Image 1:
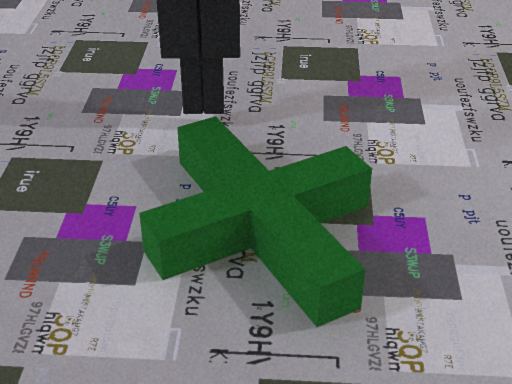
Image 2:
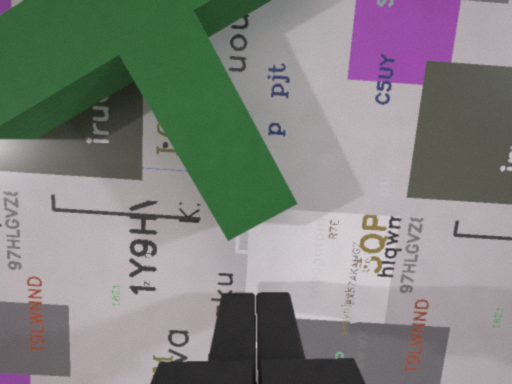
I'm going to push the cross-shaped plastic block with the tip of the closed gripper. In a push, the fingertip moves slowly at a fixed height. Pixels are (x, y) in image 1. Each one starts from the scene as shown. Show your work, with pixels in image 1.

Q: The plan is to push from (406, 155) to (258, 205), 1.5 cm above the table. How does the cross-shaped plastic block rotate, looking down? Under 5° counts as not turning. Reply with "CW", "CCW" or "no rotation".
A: Center of mass: (260, 209)
Looking along the push, its line passes 0.1 cm right of the center of mass.
That leaves almost no lever to turn it.
Answer: no rotation

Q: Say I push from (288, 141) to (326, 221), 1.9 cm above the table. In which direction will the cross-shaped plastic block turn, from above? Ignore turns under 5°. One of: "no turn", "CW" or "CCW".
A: Center of mass: (260, 209)
Looking along the push, its line passes 3.0 cm left of the center of mass.
Pushing on the left turns it clockwise.
Answer: CW

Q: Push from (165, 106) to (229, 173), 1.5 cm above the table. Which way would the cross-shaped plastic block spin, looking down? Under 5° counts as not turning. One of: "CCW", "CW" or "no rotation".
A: Center of mass: (260, 209)
The line of the push goes through the center of mass.
That leaves almost no lever to turn it.
Answer: no rotation

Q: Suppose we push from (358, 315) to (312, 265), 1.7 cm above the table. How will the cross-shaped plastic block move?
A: Center of mass: (260, 209)
Looking along the push, its line passes 0.2 cm left of the center of mass.
That leaves almost no lever to turn it.
Answer: It slides along with almost no turn.

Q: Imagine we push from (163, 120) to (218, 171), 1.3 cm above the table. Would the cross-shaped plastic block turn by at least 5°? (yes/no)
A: Center of mass: (260, 209)
The line of the push goes through the center of mass.
That leaves almost no lever to turn it.
Answer: no
